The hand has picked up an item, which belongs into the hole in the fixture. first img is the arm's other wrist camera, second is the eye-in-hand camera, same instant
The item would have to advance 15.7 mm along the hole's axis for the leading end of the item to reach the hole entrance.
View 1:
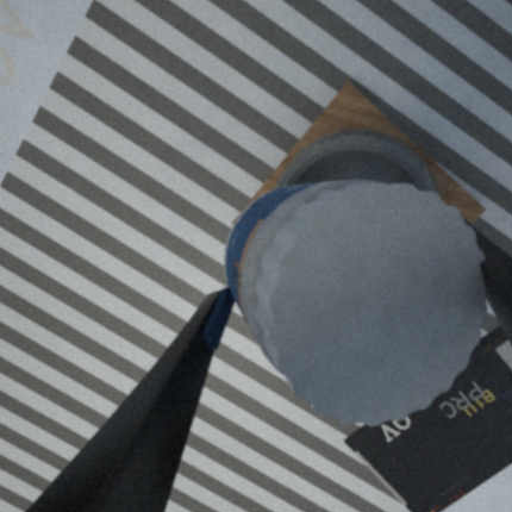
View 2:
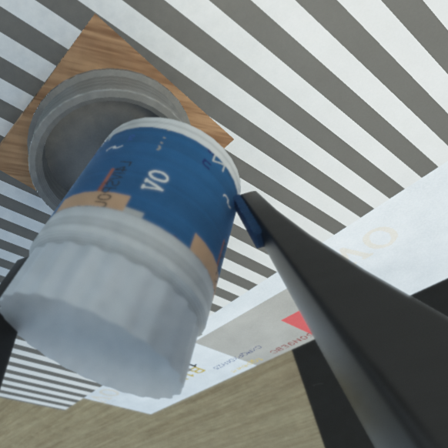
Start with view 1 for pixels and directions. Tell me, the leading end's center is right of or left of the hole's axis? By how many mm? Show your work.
Leading end at (297, 258), hole at (354, 224)
Gap along the axis ≈ 15.7 mm
Pushed straight in, it lands at (305, 243)
Its miss has a component of 41.5 px left
Scale that way ≈ 2.95 px/mm
Offset = 41.5 / 2.95 = 14.1 mm
Answer: Left, 14.1 mm

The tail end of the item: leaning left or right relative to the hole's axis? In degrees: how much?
Right, 21°

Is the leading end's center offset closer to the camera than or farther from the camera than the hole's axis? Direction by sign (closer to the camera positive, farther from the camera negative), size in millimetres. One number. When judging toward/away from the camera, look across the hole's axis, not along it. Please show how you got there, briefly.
View 1: leading end at (297, 258), hole at (354, 224)
View 2: leading end at (168, 176), hole at (112, 170)
Let g be the gap along the axis, d the offset away from view 1's camera, and s the offset to the right in view 1
s ≈ -14.1 mm
In view 1 it looks 11.6 mm out along the axis: 0.23 g + 0.95 d + 0.23 s = 11.6
In view 2 it looks 2.7 mm out along the axis: 0.54 g - 0.8 d - 0.26 s = 2.7
Solving: g = 15.7 mm, d = 11.8 mm
Answer: -11.8

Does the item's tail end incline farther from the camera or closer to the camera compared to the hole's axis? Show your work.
Leading end at (297, 258)
50 mm back along its center line: (372, 297)
If it were straight, that would be at (253, 343)
The difference has a component of 66.2 px closer to the camera
At about 4.92 px/mm, that's 66.2 / 4.92 = 13.5 mm
Its tail end leans asin(13.5 / 50) = 16° that way, so its leading end points farther from the camera
Answer: Closer
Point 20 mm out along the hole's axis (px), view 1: (353, 240)
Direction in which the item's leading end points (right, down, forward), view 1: [-0.36, -0.10, 0.93]
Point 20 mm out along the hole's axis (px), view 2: (114, 205)
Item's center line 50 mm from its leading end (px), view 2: (100, 321)
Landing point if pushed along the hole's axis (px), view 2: (161, 150)

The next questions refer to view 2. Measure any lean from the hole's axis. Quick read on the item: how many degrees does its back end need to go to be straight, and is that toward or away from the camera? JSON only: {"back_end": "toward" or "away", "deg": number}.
{"back_end": "toward", "deg": 6}

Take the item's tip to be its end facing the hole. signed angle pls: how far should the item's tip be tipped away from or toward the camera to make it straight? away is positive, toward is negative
+6°

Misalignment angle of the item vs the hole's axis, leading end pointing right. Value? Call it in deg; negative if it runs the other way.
26

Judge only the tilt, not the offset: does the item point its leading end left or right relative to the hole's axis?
Right
